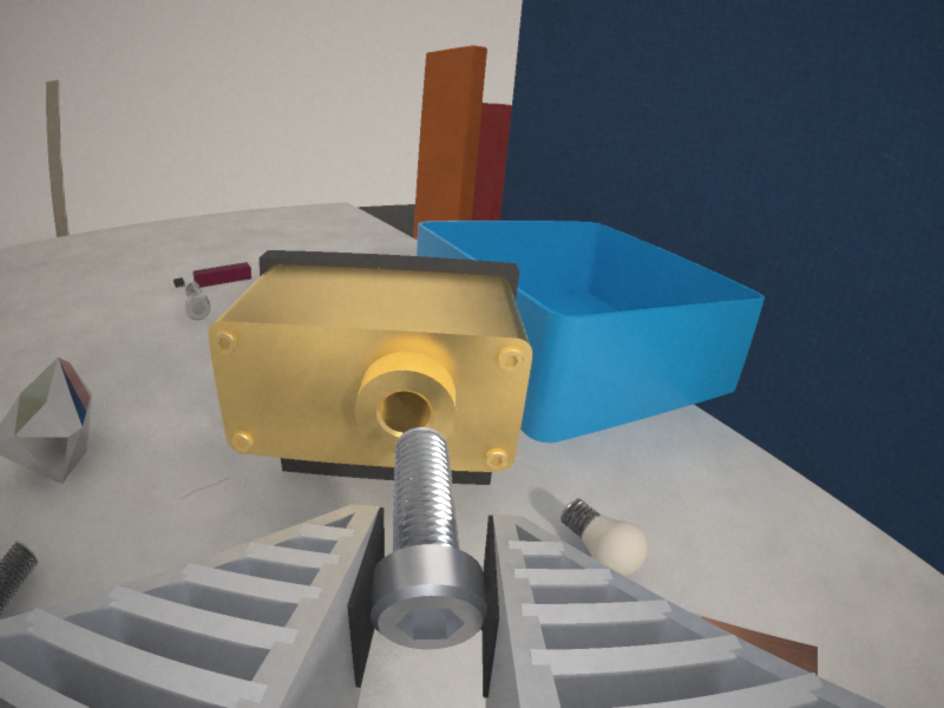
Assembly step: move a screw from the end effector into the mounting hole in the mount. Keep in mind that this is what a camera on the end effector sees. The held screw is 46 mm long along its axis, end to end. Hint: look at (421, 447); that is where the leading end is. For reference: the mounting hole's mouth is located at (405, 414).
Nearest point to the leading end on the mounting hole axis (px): (401, 445)
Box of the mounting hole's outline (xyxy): [380, 393, 430, 435]
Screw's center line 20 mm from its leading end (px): (424, 510)
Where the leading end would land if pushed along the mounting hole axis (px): (423, 416)
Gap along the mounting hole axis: 12.3 mm
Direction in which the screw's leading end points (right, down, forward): [-0.10, -0.45, 0.89]
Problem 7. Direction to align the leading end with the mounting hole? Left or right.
Left
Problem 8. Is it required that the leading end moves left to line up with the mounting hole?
Yes
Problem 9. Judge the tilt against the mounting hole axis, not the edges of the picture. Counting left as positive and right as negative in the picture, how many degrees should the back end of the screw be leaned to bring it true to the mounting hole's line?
4°
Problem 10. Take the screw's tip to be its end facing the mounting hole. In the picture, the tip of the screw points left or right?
left
